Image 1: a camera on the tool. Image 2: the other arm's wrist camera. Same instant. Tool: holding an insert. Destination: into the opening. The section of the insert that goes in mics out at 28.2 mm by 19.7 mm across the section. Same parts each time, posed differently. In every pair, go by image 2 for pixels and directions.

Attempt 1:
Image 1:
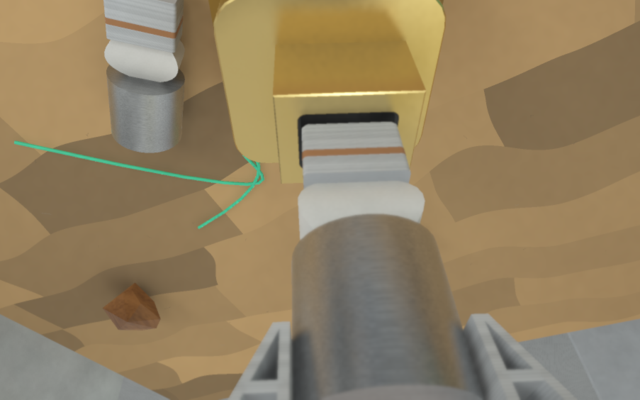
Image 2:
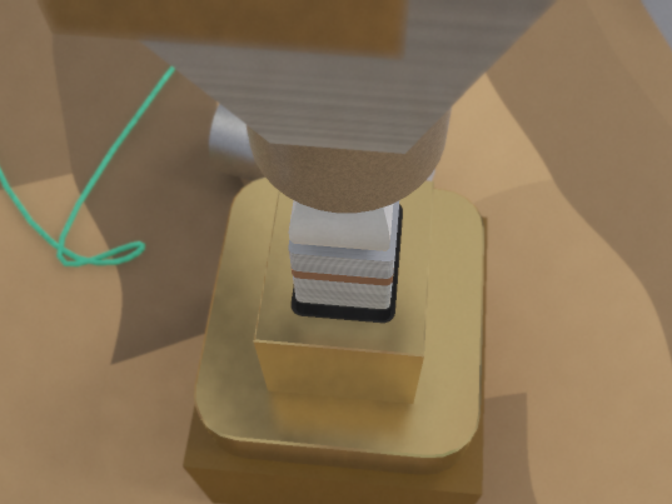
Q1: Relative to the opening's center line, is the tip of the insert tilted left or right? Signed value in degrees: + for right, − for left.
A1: 0
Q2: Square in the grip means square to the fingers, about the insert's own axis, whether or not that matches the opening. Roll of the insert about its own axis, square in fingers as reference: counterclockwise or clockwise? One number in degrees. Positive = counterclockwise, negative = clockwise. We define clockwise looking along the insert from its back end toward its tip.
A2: 0
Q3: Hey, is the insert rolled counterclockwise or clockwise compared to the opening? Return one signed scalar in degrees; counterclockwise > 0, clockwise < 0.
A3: 0
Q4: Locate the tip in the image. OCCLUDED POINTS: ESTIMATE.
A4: [348, 250]
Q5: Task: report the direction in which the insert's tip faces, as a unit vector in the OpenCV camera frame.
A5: [-0.01, 0.44, 0.90]

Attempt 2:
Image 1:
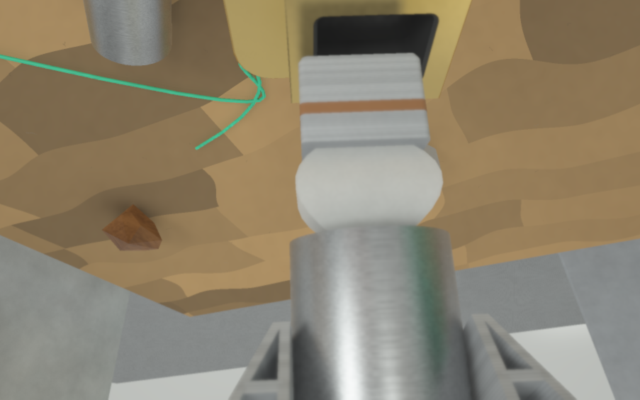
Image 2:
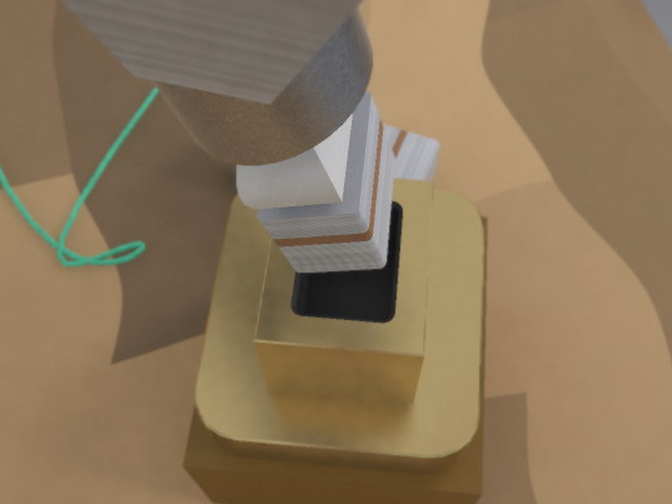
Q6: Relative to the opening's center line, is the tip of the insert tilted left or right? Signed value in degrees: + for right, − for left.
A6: +16
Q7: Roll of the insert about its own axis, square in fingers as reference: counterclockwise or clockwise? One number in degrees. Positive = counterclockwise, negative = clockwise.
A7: 0
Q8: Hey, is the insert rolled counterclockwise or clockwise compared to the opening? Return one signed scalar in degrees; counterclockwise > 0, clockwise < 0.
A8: 0
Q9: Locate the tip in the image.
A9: [347, 215]
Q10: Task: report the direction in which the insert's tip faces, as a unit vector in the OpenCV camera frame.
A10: [0.27, 0.45, 0.85]

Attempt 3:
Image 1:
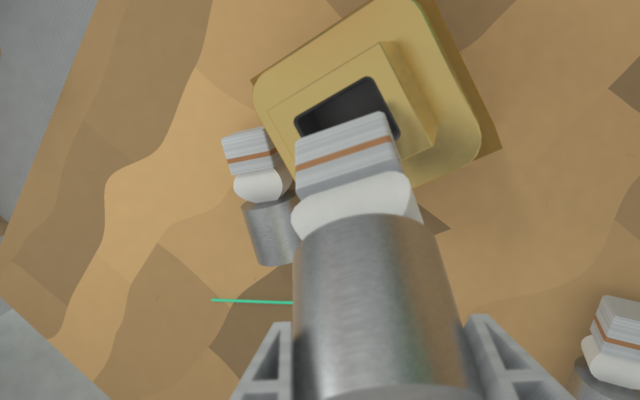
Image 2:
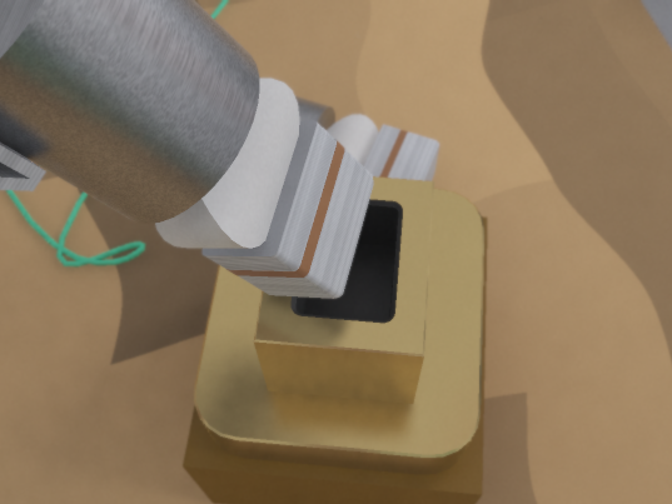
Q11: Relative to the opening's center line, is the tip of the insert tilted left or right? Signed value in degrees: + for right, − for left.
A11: +33
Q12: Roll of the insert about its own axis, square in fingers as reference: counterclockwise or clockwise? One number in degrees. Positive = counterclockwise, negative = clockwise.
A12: +22
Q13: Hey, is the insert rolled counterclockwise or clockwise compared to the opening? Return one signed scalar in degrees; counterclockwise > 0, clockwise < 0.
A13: -12
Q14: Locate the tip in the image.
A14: [323, 237]
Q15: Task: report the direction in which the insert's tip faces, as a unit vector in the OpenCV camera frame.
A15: [0.54, 0.37, 0.76]

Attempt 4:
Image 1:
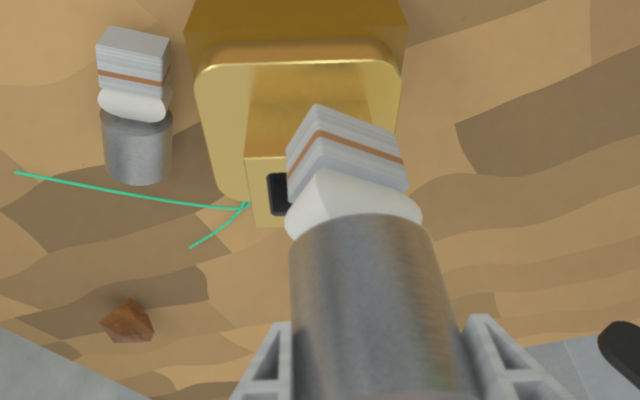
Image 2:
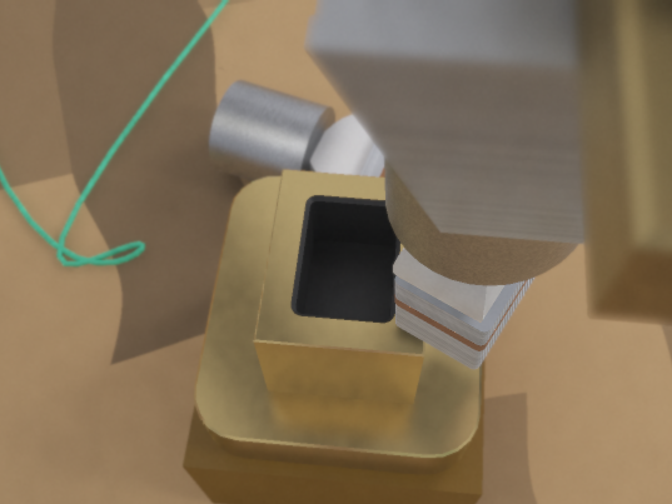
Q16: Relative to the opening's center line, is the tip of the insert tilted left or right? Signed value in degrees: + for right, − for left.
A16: +3
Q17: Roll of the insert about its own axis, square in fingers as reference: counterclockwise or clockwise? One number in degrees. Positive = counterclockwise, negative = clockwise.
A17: -28
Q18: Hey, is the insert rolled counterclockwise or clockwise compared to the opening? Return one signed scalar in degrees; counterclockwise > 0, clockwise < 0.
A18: -28
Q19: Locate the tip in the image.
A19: [468, 296]
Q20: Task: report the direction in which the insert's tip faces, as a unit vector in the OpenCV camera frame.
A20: [0.05, 0.41, 0.91]

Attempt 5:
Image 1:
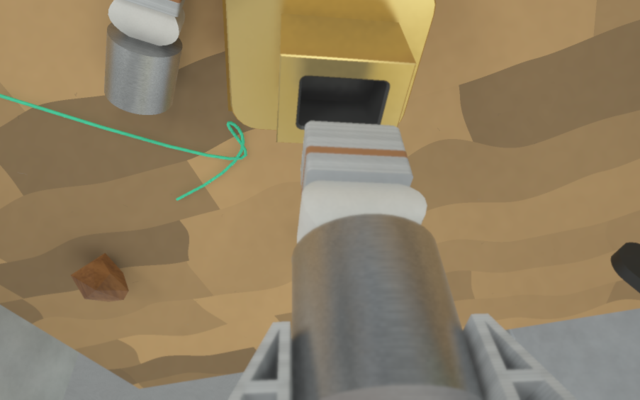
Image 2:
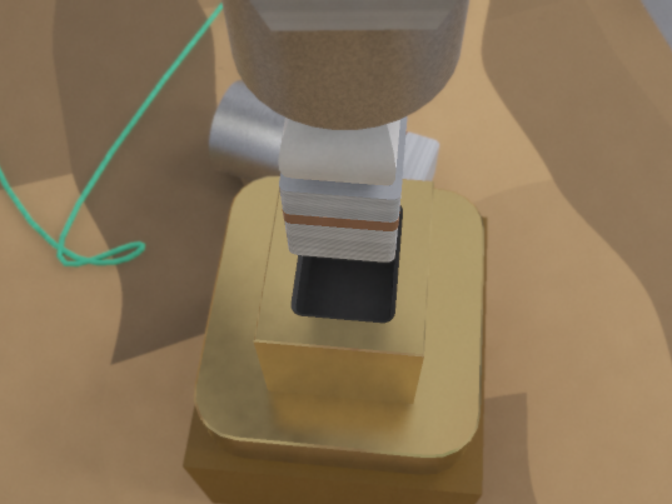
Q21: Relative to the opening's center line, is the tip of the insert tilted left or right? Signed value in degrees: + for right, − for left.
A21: 0
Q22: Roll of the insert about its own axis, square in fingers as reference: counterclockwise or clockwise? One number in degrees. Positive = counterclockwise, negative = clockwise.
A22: -6
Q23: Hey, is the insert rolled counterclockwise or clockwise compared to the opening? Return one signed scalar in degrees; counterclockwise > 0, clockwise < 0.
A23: 0
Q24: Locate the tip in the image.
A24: [348, 198]
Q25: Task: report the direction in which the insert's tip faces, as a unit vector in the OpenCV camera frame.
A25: [0.00, 0.45, 0.90]

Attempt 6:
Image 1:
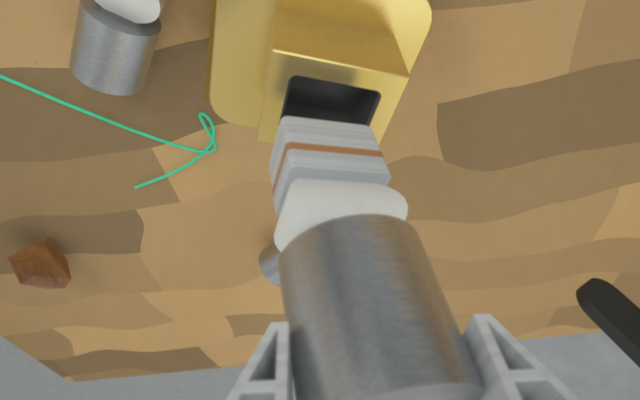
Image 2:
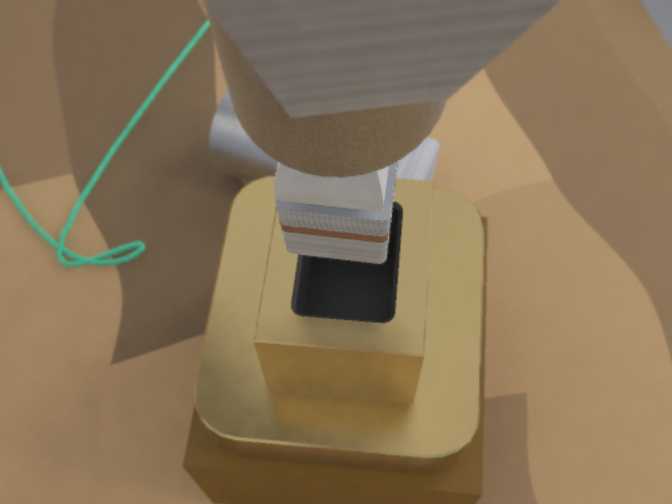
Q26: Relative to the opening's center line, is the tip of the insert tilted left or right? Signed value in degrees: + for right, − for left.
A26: +1
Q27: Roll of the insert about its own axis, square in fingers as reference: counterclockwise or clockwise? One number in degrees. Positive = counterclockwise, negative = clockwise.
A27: -16
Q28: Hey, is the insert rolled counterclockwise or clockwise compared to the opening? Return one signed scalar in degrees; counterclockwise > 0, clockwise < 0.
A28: -2
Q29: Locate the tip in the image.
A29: [344, 196]
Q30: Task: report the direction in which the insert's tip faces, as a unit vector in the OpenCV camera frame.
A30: [0.00, 0.31, 0.95]
